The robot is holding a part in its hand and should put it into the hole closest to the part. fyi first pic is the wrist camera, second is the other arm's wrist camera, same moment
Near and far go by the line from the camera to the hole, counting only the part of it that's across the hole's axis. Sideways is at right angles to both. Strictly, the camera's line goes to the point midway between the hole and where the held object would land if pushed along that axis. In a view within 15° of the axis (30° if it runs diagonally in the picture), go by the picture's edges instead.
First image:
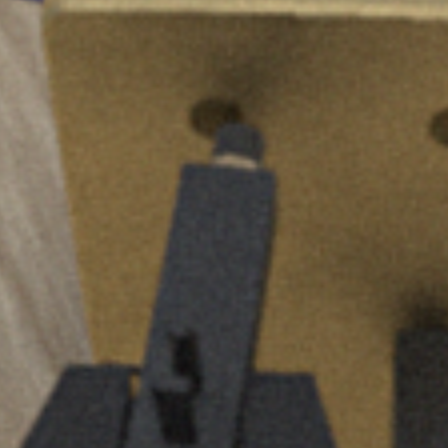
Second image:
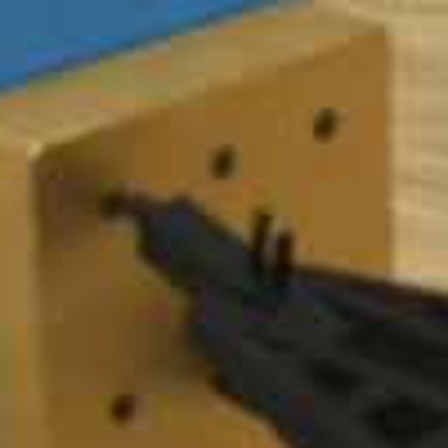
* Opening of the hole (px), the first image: x=216, y=119
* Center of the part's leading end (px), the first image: x=240, y=138
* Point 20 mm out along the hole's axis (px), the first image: x=193, y=322
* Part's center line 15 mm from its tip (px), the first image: x=210, y=310
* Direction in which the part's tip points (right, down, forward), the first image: [0.14, -0.89, 0.43]
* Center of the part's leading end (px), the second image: x=136, y=205
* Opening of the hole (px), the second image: x=113, y=205
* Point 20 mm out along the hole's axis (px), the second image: x=226, y=256
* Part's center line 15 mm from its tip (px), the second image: x=212, y=266
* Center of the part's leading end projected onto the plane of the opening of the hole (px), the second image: x=125, y=200
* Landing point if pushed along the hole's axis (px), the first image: x=242, y=120
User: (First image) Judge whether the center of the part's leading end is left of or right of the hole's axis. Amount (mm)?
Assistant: Right, 2 mm
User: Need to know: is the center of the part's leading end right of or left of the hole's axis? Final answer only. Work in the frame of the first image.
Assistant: Right
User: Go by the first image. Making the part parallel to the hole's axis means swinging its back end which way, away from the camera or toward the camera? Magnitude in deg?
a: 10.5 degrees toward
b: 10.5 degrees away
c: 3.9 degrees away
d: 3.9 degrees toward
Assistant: a
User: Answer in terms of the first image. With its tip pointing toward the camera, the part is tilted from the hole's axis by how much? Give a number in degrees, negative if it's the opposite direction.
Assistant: +10.5
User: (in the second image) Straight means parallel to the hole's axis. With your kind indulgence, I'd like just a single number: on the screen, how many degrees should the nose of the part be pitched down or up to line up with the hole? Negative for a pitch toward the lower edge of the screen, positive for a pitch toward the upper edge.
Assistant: -11.0°
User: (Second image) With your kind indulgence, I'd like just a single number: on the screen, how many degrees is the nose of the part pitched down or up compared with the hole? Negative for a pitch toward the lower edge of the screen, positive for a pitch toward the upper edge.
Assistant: +11.0°
